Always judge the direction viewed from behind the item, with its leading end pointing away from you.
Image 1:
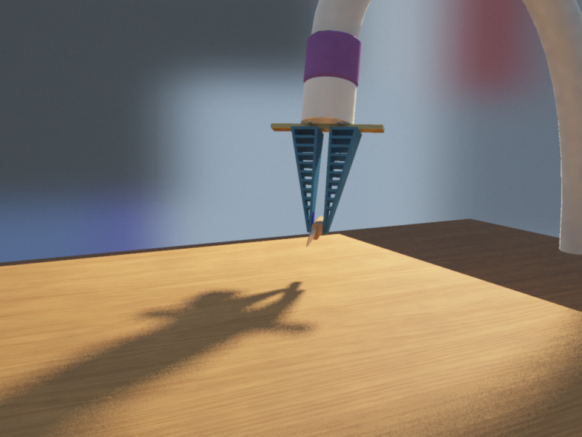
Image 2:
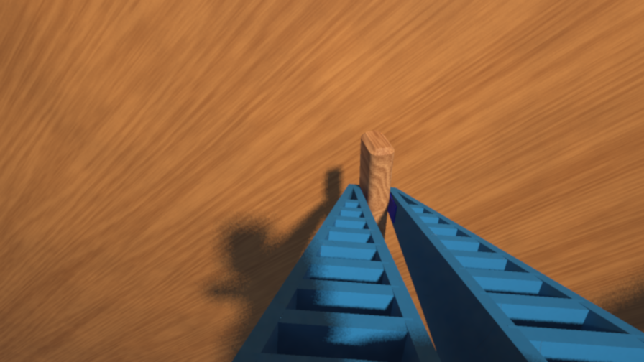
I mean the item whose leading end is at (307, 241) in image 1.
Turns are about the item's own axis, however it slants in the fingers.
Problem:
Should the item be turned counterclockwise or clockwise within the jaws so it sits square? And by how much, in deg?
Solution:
12° clockwise
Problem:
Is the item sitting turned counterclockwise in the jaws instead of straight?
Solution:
Yes
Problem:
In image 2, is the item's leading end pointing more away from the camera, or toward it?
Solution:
Away
